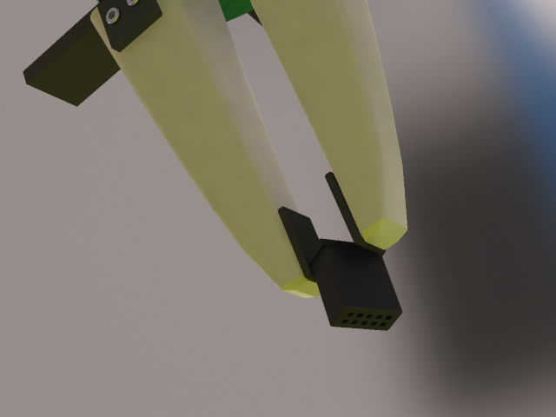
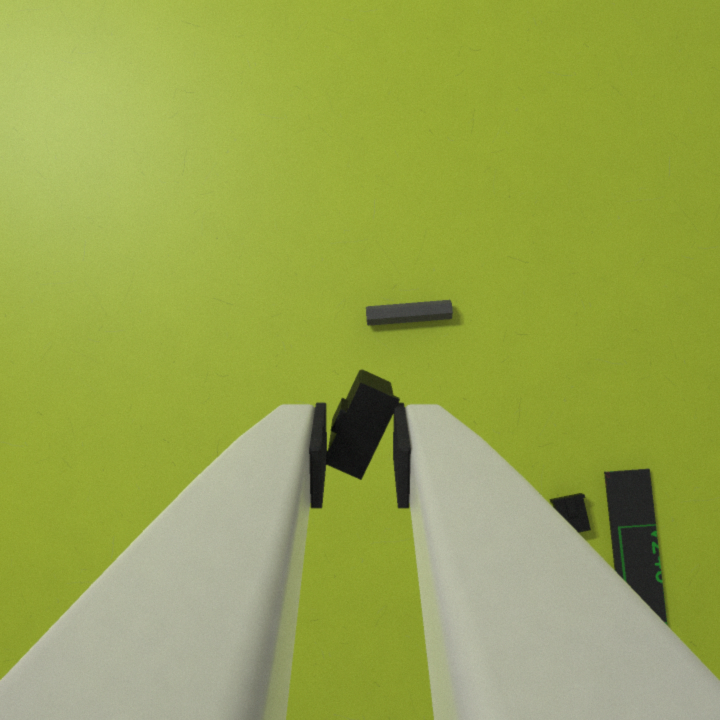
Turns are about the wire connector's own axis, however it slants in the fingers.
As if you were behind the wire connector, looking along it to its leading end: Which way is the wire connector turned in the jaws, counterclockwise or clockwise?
Clockwise
